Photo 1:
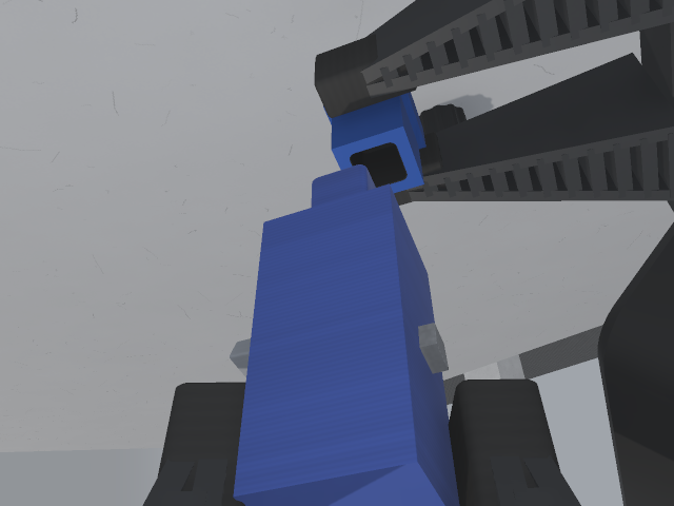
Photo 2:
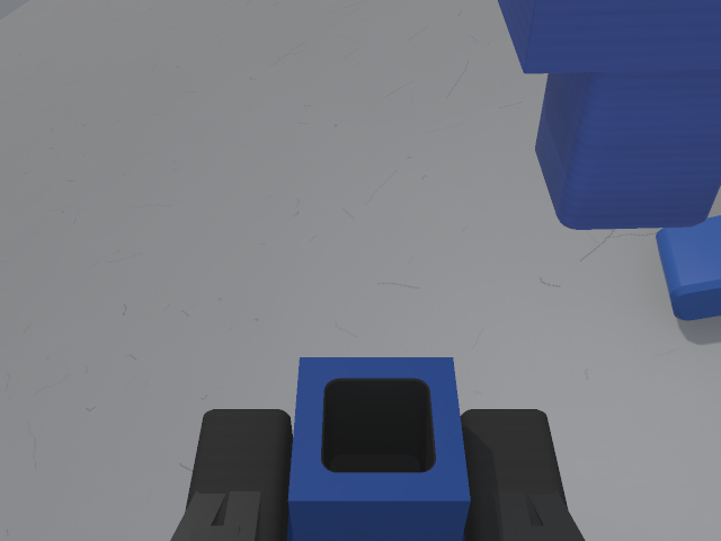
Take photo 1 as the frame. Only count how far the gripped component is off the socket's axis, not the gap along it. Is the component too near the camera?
Yes

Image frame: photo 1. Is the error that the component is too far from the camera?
No

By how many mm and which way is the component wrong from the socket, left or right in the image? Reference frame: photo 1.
6.0 mm left

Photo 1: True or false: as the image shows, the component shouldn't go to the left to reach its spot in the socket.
True

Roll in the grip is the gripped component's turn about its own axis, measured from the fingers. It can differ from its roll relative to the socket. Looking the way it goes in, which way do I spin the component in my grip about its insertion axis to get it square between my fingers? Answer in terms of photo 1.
Clockwise

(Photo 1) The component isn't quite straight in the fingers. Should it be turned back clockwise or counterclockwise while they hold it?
It should be turned back clockwise, 20.6 degrees.
